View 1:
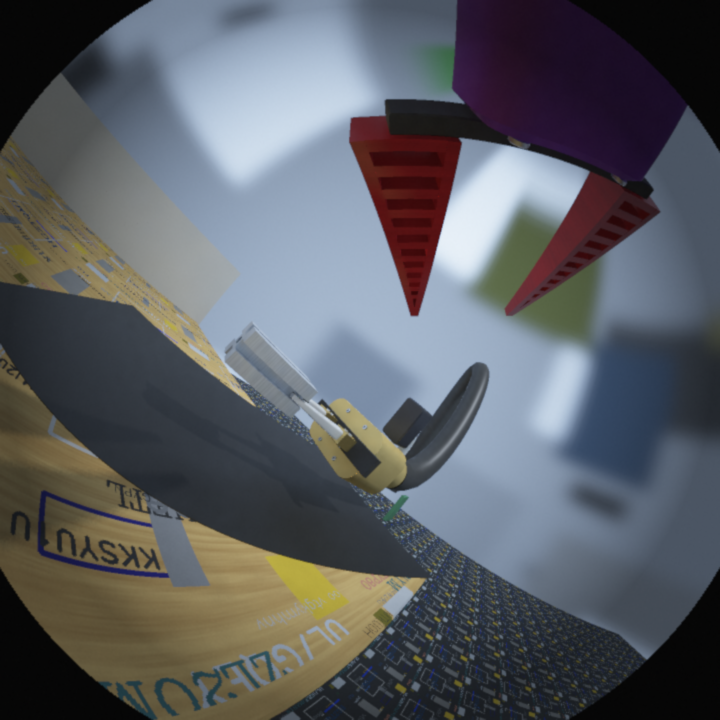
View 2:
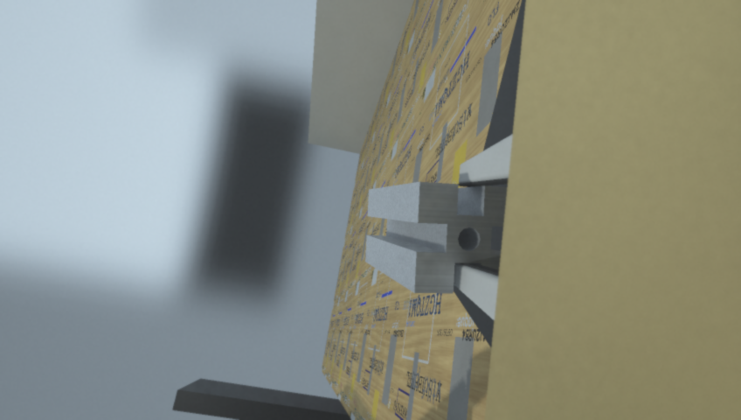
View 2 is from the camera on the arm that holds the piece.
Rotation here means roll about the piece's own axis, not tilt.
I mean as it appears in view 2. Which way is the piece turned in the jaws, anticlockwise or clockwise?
Anticlockwise
